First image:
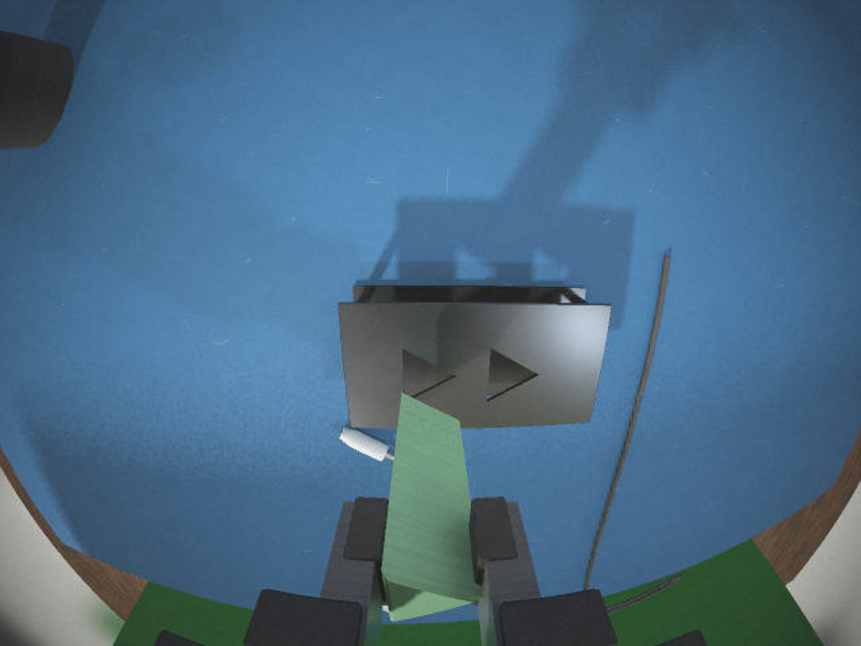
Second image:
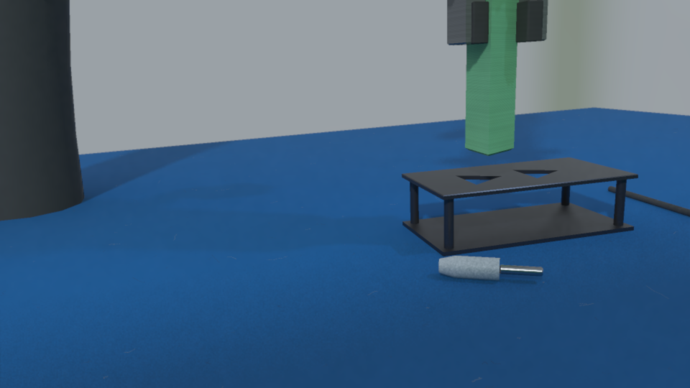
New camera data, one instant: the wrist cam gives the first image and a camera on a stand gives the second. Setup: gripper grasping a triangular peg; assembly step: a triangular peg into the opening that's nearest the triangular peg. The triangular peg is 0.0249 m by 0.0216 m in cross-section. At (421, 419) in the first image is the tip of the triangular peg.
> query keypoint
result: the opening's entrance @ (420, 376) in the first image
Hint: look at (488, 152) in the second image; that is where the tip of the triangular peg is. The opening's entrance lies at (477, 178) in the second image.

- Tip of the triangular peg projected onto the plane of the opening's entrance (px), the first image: (422, 398)

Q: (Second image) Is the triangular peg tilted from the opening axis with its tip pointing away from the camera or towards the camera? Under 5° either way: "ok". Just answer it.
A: ok

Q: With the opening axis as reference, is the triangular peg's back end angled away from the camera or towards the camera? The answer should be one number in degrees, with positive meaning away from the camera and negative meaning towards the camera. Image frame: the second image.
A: 0
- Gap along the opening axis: 16.0 mm

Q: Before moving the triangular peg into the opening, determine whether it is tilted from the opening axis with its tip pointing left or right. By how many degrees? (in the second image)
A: 0°
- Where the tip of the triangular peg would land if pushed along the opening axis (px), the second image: (488, 182)
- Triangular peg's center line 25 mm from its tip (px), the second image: (490, 103)
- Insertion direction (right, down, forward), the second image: [0.04, 0.97, 0.24]

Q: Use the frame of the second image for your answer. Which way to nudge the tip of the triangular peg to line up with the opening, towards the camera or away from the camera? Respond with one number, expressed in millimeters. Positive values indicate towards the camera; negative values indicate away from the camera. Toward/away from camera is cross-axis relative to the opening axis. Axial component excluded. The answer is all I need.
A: -8.8

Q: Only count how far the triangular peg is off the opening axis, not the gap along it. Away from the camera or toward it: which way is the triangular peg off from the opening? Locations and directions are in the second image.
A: toward
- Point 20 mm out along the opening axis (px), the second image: (478, 141)
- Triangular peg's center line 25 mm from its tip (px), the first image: (421, 460)
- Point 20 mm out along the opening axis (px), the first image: (419, 401)

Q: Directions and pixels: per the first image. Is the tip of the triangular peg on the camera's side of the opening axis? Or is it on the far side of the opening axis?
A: Far side

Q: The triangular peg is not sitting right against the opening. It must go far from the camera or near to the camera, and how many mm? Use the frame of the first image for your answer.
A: Near to the camera, by 10.4 mm.
